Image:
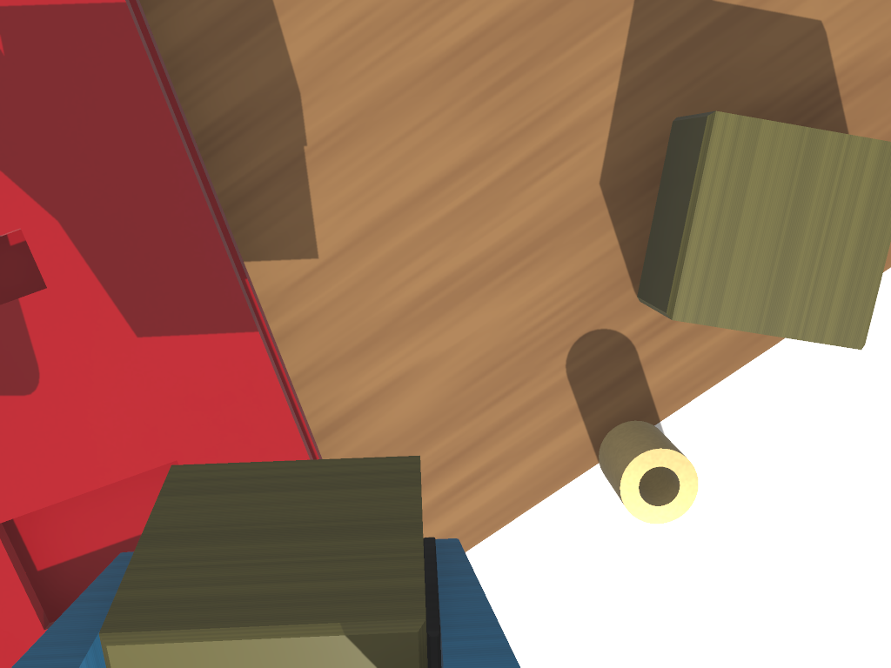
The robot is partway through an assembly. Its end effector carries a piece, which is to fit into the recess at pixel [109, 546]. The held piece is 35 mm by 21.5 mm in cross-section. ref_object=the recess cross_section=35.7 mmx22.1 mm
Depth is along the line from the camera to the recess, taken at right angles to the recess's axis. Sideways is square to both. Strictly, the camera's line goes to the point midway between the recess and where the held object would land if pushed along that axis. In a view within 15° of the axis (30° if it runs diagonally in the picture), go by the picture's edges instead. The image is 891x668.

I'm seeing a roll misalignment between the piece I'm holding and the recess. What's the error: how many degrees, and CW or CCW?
18° CW
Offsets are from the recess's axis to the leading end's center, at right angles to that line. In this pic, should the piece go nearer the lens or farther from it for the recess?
Farther
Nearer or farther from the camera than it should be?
nearer
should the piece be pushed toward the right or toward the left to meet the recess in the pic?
toward the left
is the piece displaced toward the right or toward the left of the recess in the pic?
toward the right
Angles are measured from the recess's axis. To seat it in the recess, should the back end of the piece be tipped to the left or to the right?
left
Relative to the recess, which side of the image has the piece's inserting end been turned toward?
Left
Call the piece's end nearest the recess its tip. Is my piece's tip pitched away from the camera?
No.
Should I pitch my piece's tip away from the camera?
Yes.
